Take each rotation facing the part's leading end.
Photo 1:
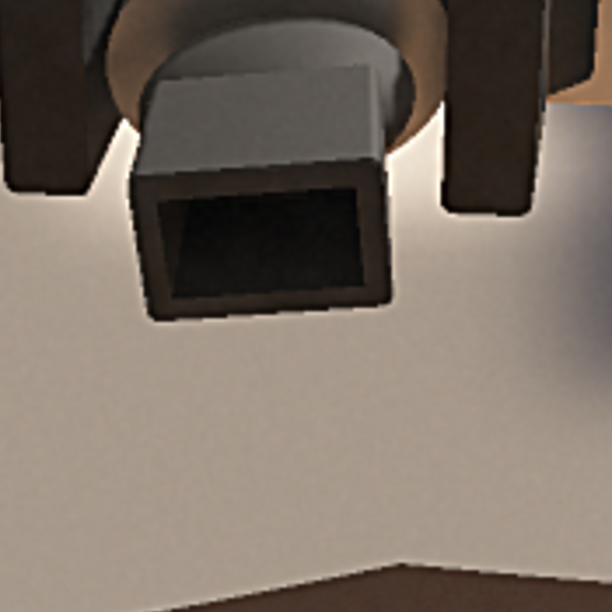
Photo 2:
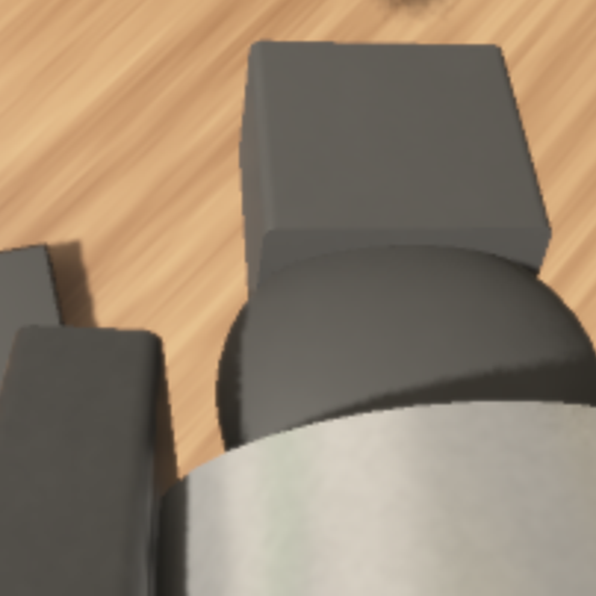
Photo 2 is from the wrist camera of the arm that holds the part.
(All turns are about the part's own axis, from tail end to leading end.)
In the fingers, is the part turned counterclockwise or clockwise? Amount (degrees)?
6 degrees counterclockwise
